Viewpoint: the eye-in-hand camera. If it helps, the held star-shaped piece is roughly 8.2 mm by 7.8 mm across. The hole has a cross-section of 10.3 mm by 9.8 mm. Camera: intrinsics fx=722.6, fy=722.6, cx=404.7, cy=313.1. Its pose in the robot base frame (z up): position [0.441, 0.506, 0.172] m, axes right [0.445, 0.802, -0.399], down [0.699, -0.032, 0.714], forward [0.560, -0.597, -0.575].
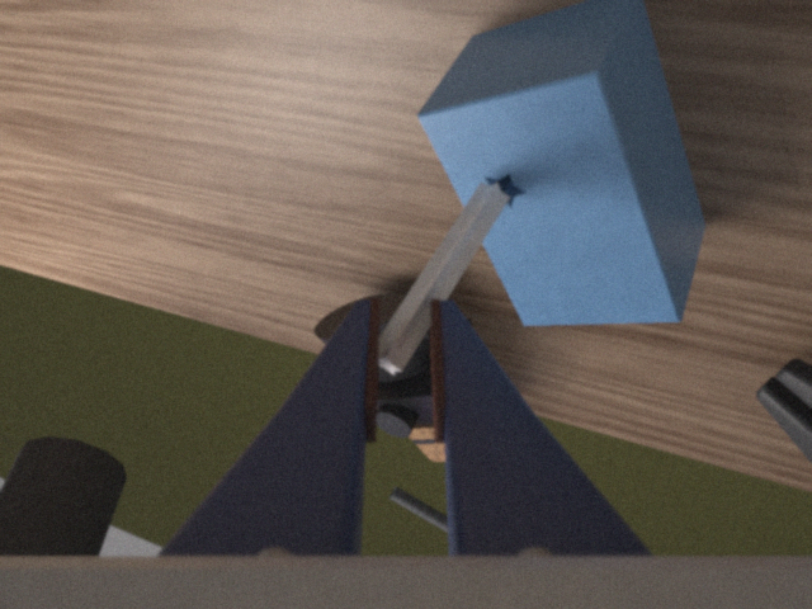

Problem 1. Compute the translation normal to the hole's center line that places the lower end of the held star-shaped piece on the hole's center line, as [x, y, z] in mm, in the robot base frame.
[1.5, 1.0, 0.0]

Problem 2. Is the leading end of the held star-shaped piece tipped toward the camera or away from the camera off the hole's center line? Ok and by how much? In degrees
11.9° toward

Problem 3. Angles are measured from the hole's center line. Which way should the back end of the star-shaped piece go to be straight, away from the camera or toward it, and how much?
Toward the camera, 11.9 degrees.

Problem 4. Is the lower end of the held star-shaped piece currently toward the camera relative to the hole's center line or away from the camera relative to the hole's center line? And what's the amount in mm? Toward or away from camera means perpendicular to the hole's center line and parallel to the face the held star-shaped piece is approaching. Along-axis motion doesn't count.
0.4 mm toward

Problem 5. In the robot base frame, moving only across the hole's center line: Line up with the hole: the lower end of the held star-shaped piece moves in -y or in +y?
+y

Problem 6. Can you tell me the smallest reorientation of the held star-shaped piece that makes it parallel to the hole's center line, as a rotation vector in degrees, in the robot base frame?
[-11, -6, 0]

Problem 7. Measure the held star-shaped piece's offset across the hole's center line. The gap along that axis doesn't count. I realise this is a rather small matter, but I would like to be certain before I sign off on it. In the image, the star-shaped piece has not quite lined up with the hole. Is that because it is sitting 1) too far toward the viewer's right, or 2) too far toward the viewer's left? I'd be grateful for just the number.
2

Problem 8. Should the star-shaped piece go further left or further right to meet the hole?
right

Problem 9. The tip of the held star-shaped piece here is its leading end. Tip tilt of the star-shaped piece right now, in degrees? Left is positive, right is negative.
-3.9°

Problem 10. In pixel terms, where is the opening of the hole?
[503, 190]

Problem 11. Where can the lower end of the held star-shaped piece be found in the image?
[494, 192]

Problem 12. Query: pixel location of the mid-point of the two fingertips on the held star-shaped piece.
[405, 315]

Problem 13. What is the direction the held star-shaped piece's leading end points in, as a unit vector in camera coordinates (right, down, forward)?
[0.50, -0.77, 0.39]

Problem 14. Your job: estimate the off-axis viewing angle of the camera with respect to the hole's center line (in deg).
42.8

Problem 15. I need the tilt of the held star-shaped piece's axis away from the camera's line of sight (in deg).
55.3

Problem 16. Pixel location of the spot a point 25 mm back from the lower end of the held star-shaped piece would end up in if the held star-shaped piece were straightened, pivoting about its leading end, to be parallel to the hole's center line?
[458, 260]

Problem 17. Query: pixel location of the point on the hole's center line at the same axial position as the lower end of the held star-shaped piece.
[500, 197]

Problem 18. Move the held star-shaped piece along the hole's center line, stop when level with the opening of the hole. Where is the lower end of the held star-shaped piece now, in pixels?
[498, 186]
